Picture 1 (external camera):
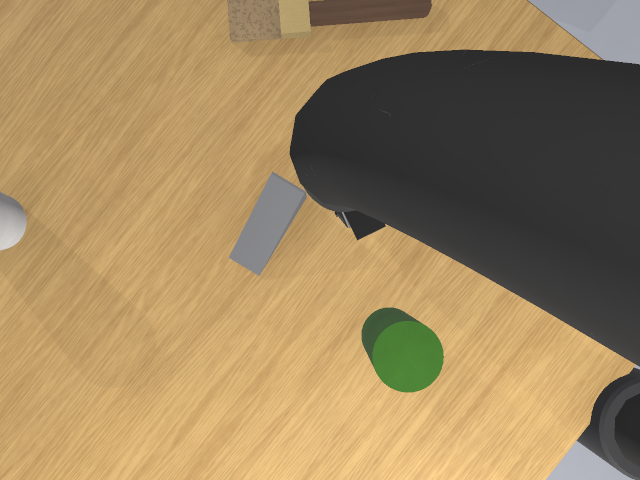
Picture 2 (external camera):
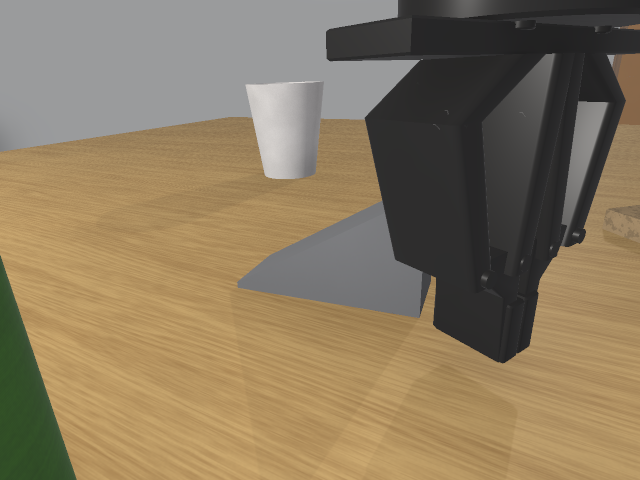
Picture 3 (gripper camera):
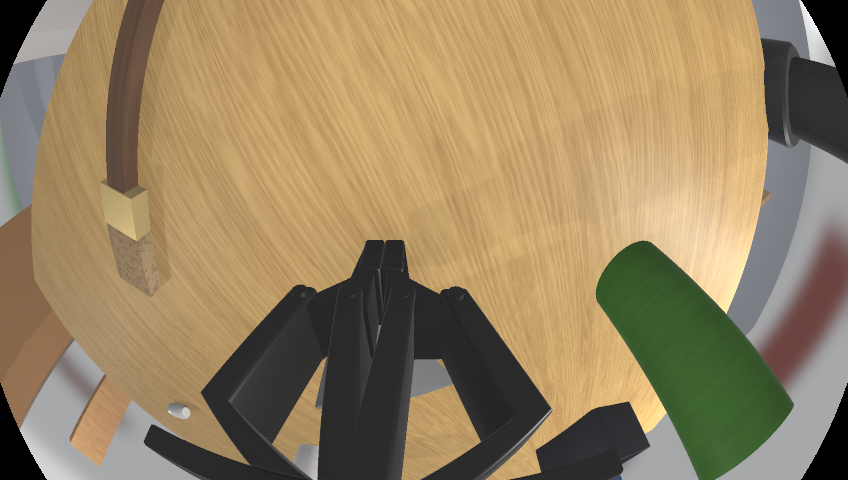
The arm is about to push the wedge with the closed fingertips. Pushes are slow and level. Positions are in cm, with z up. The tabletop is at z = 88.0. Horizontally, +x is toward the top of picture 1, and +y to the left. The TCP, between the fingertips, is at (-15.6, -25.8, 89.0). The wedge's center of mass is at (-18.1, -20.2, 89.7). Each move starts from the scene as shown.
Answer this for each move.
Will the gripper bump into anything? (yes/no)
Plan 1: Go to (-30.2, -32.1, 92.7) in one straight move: yes
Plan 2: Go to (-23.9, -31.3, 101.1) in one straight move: no
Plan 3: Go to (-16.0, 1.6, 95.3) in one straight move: yes
